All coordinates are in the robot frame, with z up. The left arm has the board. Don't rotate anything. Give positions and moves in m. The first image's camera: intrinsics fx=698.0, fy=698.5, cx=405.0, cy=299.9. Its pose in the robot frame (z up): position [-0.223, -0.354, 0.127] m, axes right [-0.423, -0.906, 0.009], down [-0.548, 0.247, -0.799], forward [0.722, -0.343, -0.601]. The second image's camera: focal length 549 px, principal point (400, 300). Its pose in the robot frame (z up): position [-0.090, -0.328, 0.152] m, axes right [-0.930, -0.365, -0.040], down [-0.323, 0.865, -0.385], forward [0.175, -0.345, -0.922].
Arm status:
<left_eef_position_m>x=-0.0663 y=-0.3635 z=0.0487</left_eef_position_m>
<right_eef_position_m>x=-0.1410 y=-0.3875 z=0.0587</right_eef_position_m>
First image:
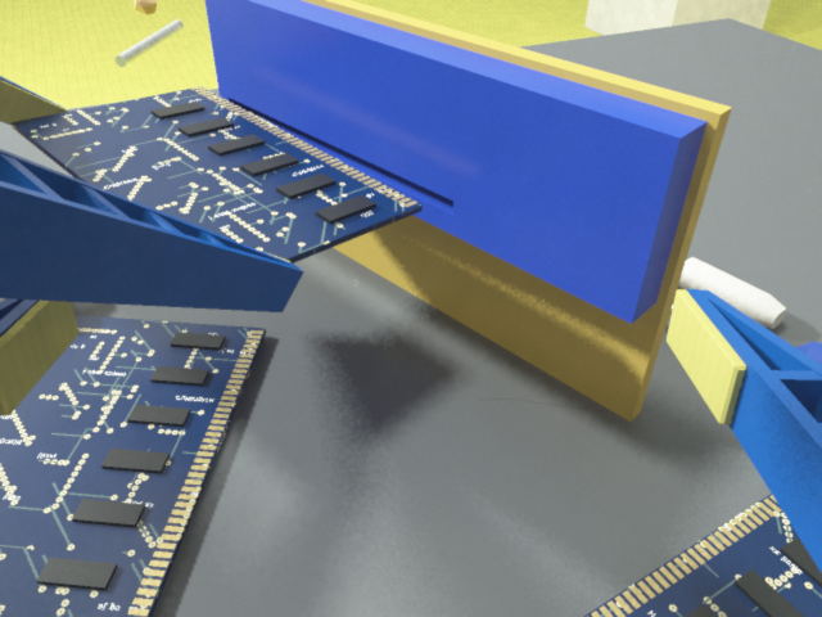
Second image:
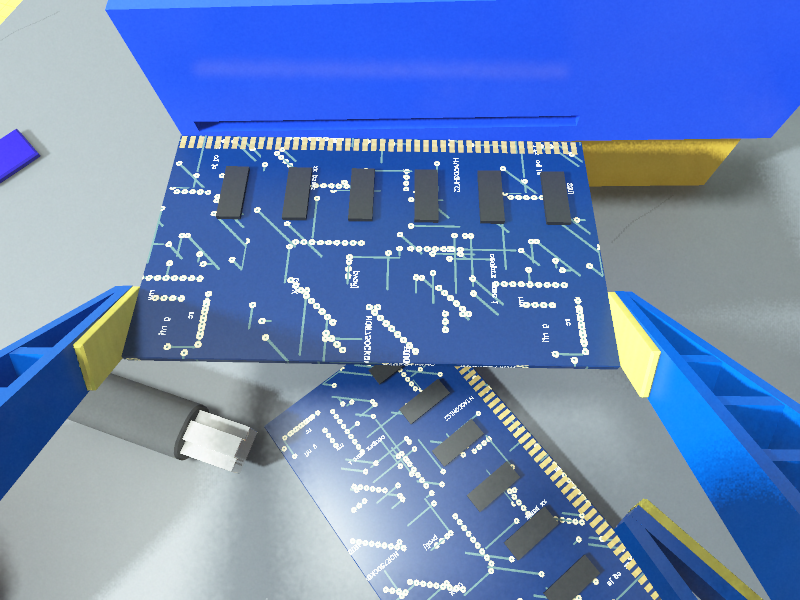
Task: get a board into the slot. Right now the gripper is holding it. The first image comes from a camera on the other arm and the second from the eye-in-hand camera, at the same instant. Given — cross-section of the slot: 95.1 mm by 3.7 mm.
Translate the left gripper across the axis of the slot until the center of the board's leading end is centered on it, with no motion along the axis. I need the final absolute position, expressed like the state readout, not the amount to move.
x=-0.0666 y=-0.3636 z=0.0436
